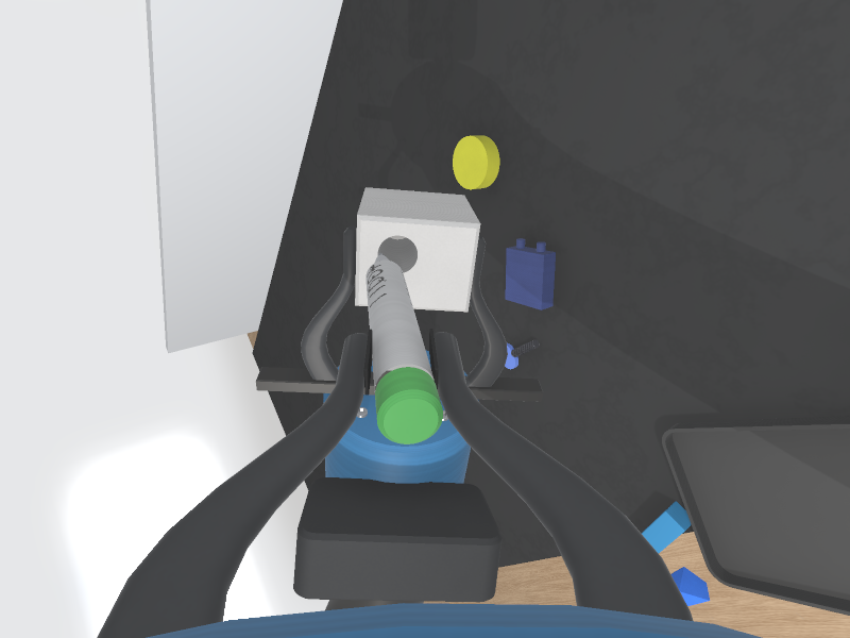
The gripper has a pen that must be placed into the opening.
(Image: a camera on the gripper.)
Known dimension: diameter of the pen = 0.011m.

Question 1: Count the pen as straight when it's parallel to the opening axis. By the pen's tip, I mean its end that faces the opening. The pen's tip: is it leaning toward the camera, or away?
away

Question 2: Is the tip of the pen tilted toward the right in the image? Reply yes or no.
no

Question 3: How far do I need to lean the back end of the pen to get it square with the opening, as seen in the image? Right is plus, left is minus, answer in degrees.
-5°

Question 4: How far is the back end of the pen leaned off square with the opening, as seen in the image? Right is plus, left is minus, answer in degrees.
5°

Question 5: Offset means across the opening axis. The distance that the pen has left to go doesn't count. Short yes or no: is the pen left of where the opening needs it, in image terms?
Yes
